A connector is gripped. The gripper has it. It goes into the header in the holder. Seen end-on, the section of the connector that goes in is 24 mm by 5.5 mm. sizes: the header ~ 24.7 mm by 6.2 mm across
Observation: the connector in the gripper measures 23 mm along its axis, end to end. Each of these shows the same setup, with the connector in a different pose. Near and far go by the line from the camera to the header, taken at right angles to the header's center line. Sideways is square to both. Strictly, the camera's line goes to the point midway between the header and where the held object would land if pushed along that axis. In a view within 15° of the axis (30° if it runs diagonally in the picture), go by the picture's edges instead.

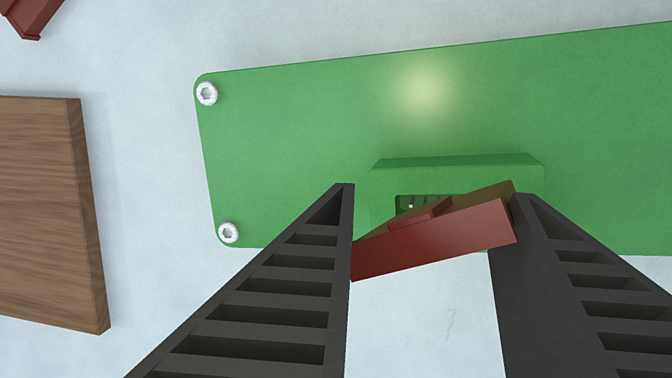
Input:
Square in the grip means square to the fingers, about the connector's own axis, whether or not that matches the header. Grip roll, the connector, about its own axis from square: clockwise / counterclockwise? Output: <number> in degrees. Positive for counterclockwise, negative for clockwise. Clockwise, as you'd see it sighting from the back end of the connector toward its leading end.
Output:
26
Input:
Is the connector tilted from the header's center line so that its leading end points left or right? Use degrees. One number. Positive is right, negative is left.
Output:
13
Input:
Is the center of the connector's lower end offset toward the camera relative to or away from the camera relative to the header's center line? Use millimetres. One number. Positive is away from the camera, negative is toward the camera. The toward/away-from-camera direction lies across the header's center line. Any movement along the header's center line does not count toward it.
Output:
-2.1
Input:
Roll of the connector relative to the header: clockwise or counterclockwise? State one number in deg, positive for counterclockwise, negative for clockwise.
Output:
20
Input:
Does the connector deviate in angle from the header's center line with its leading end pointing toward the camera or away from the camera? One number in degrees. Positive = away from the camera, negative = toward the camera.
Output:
5
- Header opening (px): (452, 207)

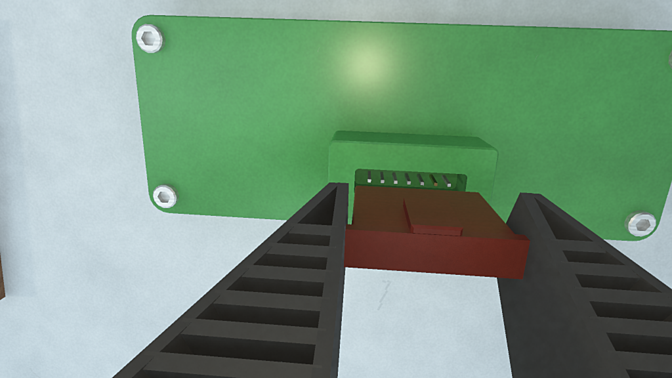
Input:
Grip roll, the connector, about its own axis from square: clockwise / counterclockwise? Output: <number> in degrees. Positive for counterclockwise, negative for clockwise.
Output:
0
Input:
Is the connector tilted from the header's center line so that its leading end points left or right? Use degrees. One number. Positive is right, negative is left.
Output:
0
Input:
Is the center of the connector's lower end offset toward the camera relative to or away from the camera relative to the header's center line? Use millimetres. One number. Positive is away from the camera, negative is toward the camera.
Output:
0.0
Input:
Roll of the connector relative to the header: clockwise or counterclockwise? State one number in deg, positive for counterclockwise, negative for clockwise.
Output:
0
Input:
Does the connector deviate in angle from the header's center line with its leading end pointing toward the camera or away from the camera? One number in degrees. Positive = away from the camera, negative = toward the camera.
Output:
0
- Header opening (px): (409, 184)

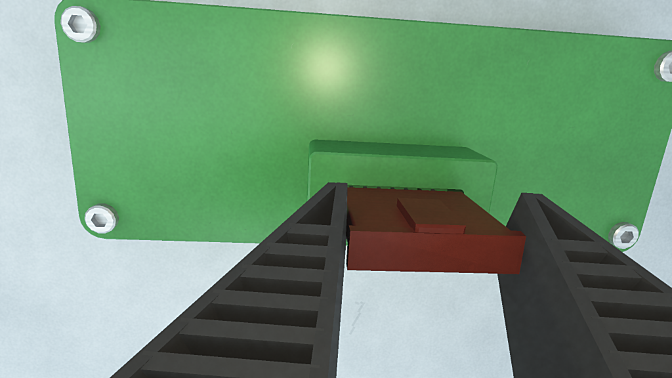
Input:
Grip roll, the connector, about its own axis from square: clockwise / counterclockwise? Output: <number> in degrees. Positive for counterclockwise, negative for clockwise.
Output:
-1
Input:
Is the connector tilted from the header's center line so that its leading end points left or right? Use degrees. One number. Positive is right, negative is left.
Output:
0
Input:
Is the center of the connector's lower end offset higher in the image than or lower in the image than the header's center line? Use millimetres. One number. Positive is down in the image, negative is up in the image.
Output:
0.0
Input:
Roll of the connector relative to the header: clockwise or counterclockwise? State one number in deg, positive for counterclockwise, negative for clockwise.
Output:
0
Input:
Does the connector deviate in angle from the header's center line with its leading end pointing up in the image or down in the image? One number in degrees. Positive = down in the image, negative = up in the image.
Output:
0
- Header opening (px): (401, 202)
